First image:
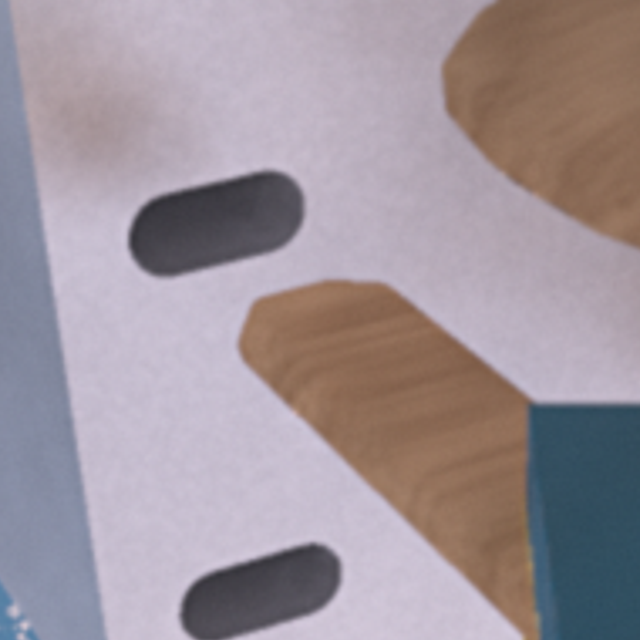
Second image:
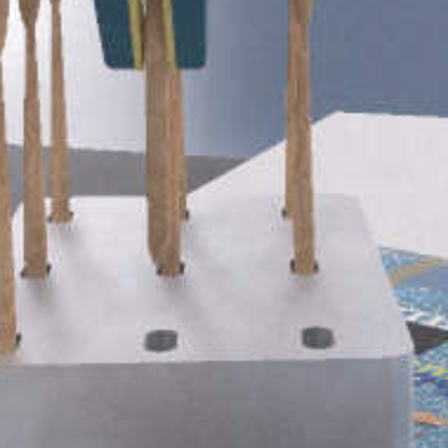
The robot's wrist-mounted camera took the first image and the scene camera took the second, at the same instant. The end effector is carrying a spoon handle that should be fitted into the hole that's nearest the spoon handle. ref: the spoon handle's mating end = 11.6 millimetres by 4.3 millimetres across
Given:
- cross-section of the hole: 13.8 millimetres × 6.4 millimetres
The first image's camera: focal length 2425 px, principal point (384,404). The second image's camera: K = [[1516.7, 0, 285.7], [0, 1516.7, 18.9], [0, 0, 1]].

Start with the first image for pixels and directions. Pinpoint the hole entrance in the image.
(218,223)

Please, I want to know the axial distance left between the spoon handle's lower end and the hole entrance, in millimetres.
16.6 mm

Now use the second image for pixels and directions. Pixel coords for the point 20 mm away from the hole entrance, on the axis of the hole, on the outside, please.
(159,241)

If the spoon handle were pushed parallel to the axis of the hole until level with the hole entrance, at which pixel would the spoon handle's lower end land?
(161,342)

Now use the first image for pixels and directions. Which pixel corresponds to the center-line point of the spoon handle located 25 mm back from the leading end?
(464,453)

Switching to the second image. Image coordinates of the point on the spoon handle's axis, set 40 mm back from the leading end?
(157,57)

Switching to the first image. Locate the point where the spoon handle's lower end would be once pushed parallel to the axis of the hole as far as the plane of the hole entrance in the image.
(207,227)

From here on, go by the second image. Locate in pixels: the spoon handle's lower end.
(159,259)

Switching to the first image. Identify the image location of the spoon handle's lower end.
(296,305)

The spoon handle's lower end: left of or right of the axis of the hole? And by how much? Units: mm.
Left, 0.8 mm

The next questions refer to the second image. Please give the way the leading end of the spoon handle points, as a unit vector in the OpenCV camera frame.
[0.00, 0.99, 0.11]

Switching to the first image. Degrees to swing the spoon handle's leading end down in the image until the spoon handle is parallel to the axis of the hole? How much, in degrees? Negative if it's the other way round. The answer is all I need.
0

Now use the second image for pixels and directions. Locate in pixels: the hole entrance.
(160,340)

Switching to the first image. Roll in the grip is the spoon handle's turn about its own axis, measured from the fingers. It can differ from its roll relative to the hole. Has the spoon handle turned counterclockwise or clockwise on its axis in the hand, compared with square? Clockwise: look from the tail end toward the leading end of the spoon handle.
Counterclockwise
